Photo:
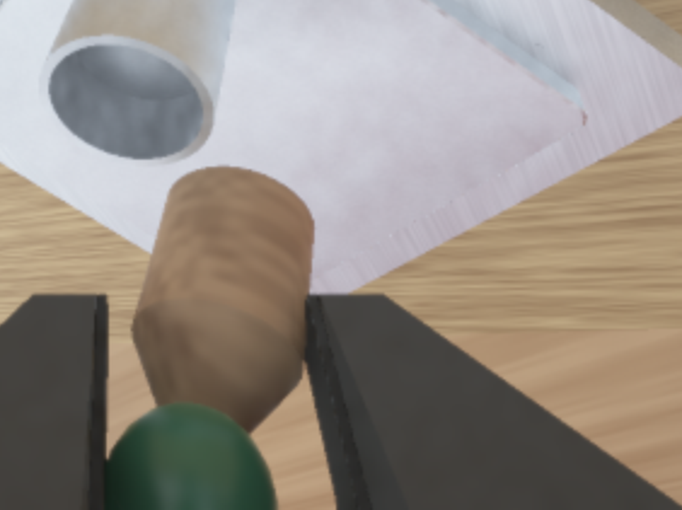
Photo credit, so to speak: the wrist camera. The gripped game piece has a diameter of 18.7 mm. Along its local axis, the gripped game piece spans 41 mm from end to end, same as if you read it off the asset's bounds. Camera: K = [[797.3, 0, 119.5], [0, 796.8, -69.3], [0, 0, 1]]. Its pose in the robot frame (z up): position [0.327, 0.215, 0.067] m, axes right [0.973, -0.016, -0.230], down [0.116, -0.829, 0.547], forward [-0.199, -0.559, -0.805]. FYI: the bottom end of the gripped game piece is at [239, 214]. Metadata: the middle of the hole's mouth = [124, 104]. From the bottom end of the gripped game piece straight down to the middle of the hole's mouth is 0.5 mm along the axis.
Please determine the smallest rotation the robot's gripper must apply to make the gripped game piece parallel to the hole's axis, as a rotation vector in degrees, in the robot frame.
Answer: [1, 2, 0]
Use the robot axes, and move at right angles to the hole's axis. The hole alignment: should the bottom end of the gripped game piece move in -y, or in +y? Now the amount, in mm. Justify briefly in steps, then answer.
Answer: Move right ≈ -16.4 mm, along [0.99, -0.11, 0.00]
Move away from the camera ≈ -14.1 mm, along [-0.11, -0.99, 0.00]
y: -16.4 × -0.11 + -14.1 × -0.99 = 15.8 mm
Final answer: 15.8 mm +y
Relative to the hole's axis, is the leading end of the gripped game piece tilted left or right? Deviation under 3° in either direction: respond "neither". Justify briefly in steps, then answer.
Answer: Leading end at [239, 214]
30 mm back along its center line: [193, 471]
If it were straight, that would be at [205, 475]
The difference has a component of 12.2 px left
At about 10.71 px/mm, that's 12.2 / 10.71 = 1.1 mm
Its tail end leans asin(1.1 / 30) = 2° that way, so its leading end points right
Final answer: neither
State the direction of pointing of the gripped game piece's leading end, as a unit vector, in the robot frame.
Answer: [0.04, -0.01, -1.00]
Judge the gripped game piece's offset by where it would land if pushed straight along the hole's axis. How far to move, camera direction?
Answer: 14.1 mm toward the camera.
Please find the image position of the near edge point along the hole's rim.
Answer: [132, 47]
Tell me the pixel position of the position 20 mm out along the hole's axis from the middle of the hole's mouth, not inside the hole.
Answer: [78, 250]
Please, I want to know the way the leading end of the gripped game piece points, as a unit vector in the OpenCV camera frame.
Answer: [0.27, -0.53, 0.80]
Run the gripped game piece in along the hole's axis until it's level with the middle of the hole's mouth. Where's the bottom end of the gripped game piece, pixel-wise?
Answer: [239, 211]
